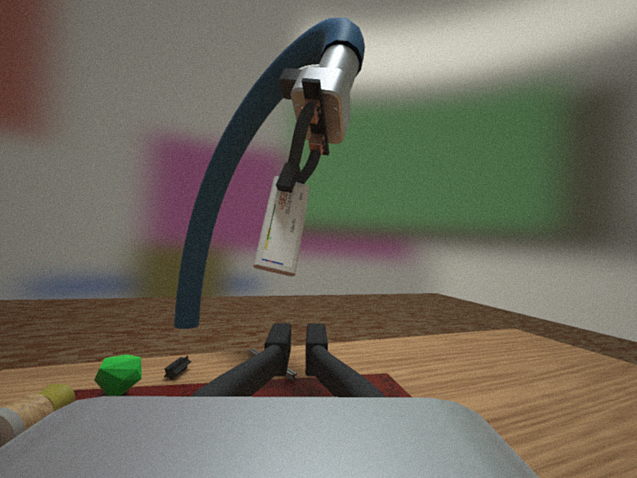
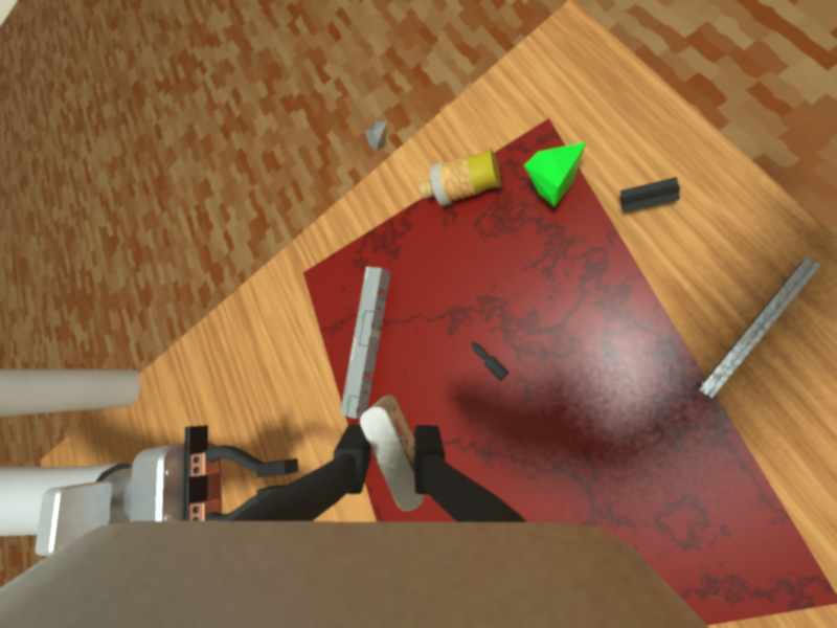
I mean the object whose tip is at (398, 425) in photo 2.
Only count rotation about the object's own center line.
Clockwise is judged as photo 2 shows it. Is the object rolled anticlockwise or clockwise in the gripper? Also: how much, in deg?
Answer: anticlockwise, 27°
